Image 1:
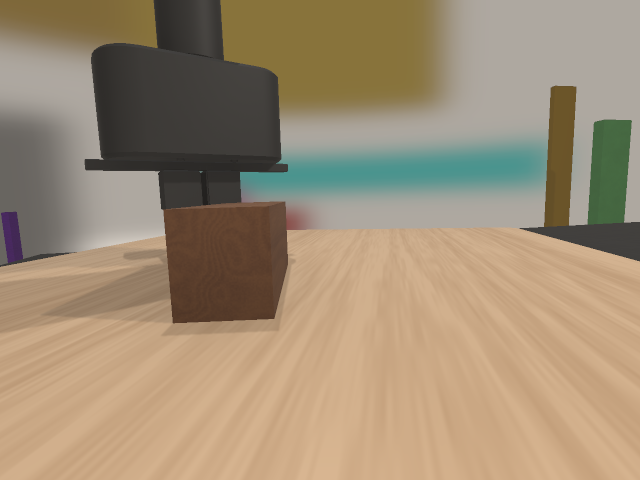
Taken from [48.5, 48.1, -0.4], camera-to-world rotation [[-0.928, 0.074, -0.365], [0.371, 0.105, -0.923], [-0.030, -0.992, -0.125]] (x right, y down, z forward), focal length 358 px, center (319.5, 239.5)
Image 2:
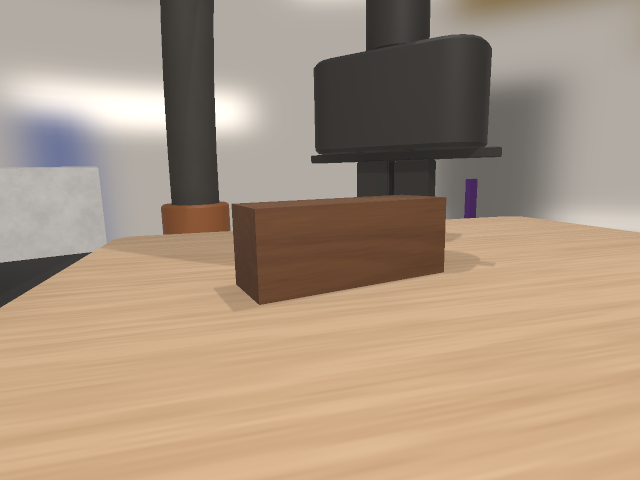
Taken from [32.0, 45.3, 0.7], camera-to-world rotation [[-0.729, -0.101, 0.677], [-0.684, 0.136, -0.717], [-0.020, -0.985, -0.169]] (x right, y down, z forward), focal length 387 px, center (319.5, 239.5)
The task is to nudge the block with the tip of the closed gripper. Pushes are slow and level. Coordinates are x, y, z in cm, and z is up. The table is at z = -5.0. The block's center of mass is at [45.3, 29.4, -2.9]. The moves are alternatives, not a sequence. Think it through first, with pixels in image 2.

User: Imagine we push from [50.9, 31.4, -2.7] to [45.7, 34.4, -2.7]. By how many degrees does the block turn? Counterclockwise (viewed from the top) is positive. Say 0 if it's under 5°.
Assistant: Center of mass: [343, 239]
Path: [249, 233] to [266, 251]
Looking along the push, its line passes 4.6 cm right of the center of mass.
Pushing on the right turns it counterclockwise.
Answer: 44

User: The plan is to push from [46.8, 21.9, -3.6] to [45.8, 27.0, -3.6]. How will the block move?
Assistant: Center of mass: [343, 239]
Path: [394, 233] to [362, 246]
The line of the push goes through the center of mass.
The fingertip meets that side 59° from head-on, so it slides along it, and the force ends up left of the center of mass.
That turns it clockwise.
Answer: It slides, and turns clockwise by about 10° (seen from above).
